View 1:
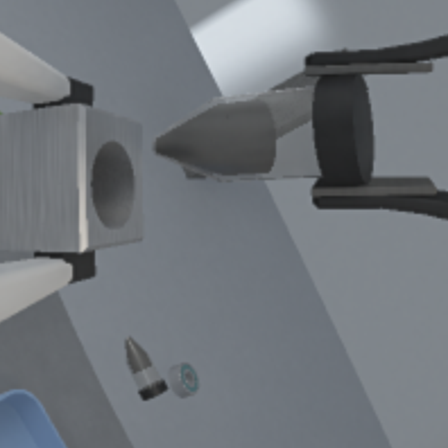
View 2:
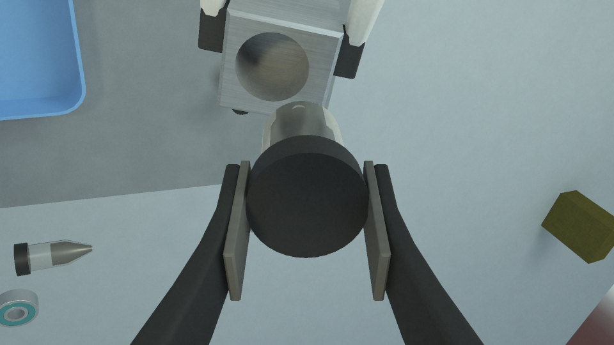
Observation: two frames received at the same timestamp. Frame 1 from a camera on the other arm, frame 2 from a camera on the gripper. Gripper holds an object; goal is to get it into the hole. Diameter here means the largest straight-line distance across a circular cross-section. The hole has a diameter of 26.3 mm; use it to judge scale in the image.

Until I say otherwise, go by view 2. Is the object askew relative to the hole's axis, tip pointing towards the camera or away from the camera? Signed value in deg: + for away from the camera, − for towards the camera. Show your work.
If it were straight, the object would be seen about 30° from end-on
It's seen about 21° from end-on
Its tail end leans 30 - 21 = 9° towards the camera, so its tip points away from the camera
Answer: +9
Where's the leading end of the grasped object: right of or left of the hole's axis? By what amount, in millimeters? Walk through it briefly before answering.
Tip at [299, 113], hole at [272, 68]
Gap along the axis ≈ 9.2 mm
Pushed straight in, it lands at [299, 100]
Its miss has a component of 29.7 px right
Scale that way ≈ 2.77 px/mm
Offset = 29.7 / 2.77 = 10.7 mm
Answer: right, 10.7 mm
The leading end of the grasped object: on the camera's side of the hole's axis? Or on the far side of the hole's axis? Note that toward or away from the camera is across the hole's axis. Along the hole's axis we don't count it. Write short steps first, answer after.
View 2: tip at [299, 113], hole at [272, 68]
View 1: tip at [157, 146], hole at [114, 185]
Let g be the gap along the axis, d the offset away from view 2's camera, and s the offset to the right in view 2
s ≈ 10.7 mm
In view 2 it looks 13.7 mm out along the axis: 0.42 g + 0.91 d - 0.07 s = 13.7
In view 1 it looks 13.3 mm out along the axis: 0.87 g + 0.49 d - 0.04 s = 13.3
Solving: g = 9.2 mm, d = 11.6 mm
Answer: far side
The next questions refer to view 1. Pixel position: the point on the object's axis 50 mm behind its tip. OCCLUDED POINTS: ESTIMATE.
[316, 131]
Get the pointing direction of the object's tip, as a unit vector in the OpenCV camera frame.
[-0.92, 0.02, 0.39]
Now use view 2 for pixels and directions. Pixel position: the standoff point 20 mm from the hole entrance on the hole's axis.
[268, 95]
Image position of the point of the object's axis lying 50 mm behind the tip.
[305, 181]
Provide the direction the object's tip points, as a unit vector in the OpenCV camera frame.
[-0.05, -0.47, 0.88]
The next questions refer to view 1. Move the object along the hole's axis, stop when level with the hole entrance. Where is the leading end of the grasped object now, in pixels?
[130, 148]
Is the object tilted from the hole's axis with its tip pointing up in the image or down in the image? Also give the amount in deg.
down, 2°
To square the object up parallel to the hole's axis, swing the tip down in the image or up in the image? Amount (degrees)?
up, 2°
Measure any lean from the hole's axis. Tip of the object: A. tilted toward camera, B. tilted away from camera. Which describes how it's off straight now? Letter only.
B
